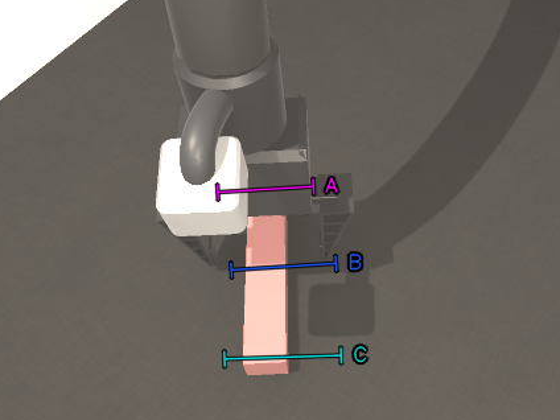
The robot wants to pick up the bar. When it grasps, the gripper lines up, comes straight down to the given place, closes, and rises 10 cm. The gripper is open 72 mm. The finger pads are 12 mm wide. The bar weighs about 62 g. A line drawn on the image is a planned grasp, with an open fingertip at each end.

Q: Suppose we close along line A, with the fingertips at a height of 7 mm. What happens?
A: The fingers miss it, and close on air.
